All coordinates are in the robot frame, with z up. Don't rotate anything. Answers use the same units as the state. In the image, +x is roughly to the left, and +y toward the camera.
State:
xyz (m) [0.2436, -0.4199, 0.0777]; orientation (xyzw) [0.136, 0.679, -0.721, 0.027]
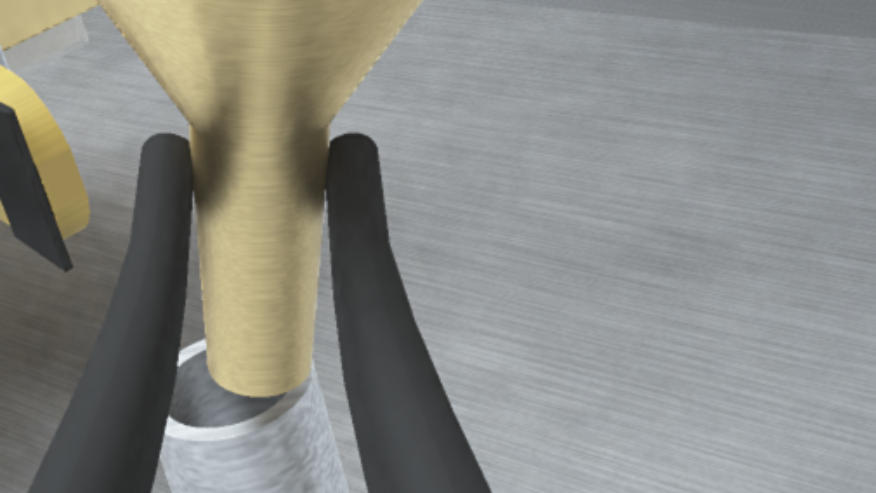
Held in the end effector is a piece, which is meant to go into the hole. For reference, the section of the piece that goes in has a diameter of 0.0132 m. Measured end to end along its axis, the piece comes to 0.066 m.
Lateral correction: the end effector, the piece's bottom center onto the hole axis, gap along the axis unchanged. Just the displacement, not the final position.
[0.0039, -0.0046, 0.0000]
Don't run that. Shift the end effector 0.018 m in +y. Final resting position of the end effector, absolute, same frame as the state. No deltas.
[0.2436, -0.4019, 0.0777]
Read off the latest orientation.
[0.136, 0.679, -0.721, 0.027]
